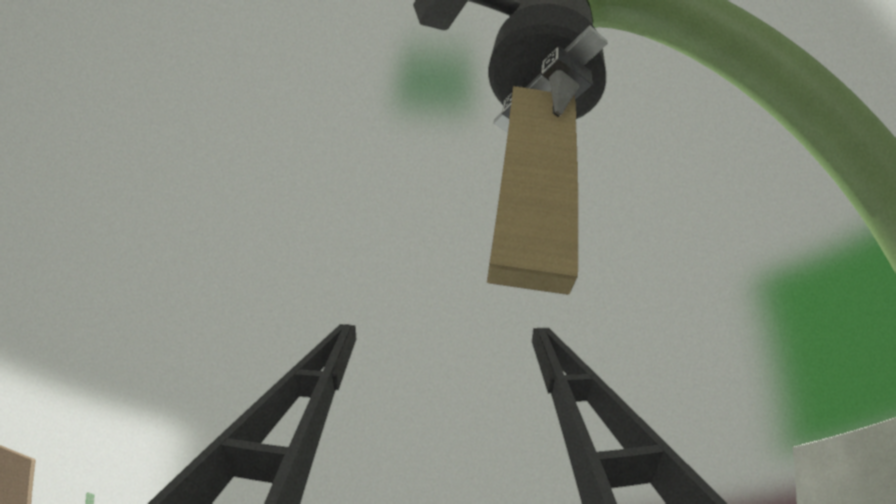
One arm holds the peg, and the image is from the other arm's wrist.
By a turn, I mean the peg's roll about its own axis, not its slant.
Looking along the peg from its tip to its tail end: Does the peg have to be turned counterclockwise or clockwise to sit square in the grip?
clockwise

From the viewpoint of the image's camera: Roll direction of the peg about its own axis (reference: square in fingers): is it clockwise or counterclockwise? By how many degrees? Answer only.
counterclockwise, 32°

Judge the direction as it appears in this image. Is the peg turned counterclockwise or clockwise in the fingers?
counterclockwise
